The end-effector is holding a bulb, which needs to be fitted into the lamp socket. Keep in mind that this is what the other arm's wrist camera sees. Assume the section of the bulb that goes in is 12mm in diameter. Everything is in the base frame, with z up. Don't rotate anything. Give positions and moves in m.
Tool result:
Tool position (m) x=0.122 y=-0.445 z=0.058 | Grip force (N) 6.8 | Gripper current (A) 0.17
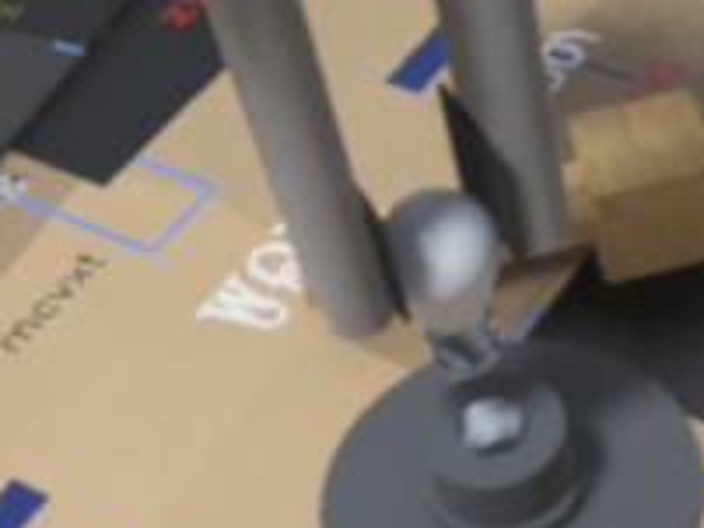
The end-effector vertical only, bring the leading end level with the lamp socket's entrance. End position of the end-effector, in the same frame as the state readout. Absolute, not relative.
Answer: x=0.122 y=-0.445 z=0.043

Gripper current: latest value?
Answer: 0.17 A
